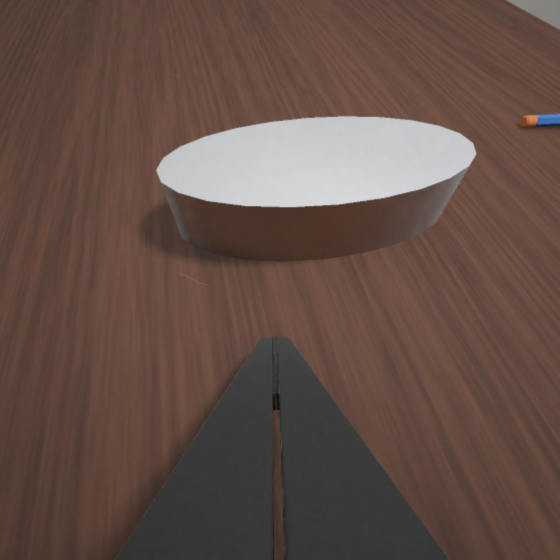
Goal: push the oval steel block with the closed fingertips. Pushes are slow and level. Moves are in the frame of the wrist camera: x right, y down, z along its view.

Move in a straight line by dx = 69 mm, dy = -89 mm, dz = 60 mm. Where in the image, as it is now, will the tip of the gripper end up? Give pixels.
(392, 173)

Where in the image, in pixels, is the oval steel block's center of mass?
(317, 187)

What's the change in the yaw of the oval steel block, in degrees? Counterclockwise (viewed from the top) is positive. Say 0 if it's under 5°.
29
